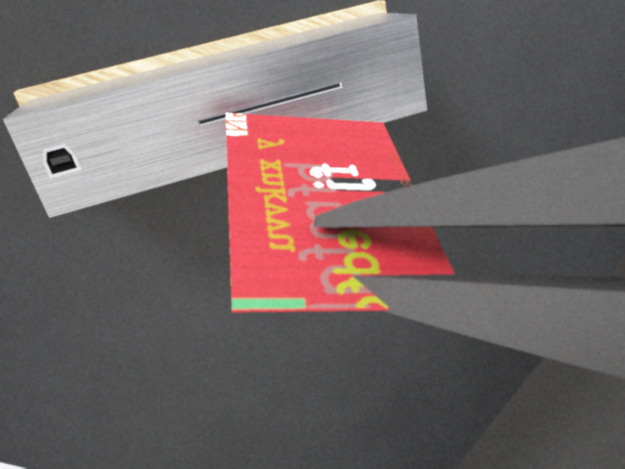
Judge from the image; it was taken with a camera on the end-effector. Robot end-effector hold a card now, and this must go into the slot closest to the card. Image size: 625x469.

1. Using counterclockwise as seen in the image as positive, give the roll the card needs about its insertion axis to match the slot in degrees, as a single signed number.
17
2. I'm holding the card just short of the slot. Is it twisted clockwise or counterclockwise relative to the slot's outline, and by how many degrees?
Clockwise, 17 degrees.
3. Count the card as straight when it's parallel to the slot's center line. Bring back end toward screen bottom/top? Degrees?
Toward screen top, 18°
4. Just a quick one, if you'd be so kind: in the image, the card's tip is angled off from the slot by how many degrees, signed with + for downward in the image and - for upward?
-18°
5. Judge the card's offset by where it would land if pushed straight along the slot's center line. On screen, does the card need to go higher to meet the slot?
Yes
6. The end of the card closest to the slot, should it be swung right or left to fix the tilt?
It should be swung left.
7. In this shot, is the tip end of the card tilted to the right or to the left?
It's tilted to the right.
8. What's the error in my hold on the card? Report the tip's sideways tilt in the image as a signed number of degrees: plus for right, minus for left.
6°
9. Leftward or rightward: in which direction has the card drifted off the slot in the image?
Rightward
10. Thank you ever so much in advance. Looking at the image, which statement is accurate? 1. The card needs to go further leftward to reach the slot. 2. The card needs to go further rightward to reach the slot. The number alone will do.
1
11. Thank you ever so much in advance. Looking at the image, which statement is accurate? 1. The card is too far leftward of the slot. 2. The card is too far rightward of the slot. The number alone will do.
2
